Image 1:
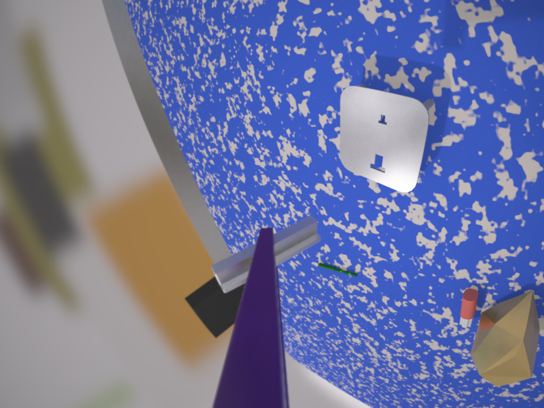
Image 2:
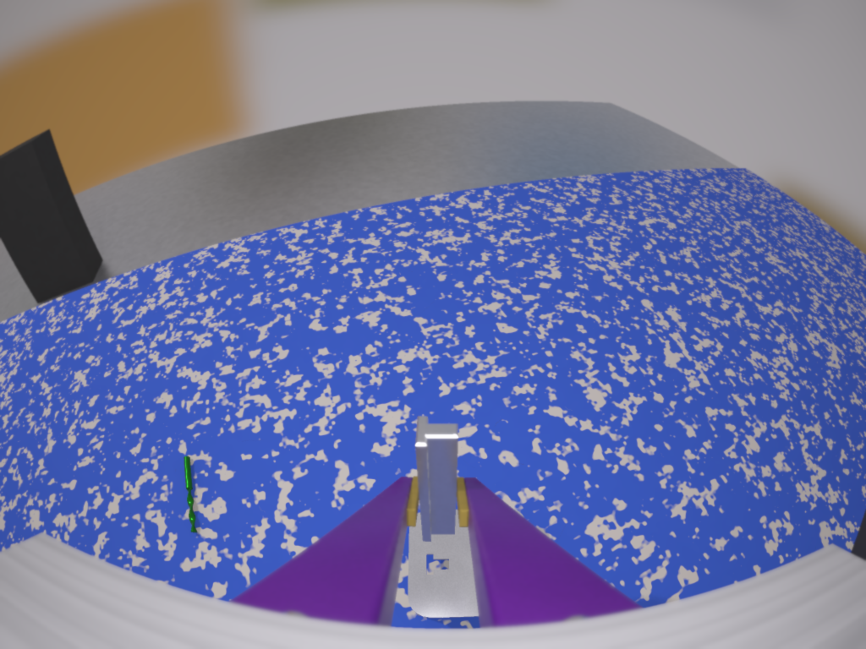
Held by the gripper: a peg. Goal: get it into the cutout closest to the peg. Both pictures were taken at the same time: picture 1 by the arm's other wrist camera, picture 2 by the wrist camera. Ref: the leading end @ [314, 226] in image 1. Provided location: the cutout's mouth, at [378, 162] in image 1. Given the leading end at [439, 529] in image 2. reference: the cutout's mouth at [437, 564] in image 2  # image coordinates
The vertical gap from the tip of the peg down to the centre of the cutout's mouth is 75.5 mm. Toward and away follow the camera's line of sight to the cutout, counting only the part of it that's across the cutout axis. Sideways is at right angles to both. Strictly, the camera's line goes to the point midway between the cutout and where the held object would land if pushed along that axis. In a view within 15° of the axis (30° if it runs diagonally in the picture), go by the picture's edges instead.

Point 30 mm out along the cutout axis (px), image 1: [356, 182]
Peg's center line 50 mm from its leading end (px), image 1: [220, 275]
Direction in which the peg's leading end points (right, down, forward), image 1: [0.85, -0.40, 0.33]
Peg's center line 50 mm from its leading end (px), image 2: [437, 435]
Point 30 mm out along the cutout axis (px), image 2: [438, 550]
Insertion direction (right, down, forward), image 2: [0.00, 0.72, 0.69]
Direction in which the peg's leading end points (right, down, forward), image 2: [0.02, 0.86, 0.51]
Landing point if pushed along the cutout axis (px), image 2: [437, 570]
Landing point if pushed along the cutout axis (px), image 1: [383, 164]
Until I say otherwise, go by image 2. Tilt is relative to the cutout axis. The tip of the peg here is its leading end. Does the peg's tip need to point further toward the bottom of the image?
No
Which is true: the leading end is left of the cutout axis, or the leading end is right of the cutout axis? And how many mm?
0.0 mm
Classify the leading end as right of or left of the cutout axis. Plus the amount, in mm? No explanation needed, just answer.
0.0 mm
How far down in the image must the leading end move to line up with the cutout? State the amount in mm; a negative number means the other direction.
-3.6
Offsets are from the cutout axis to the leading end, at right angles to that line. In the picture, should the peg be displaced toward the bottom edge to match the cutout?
No
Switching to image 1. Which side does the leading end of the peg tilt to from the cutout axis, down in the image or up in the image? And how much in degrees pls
Down, 11°
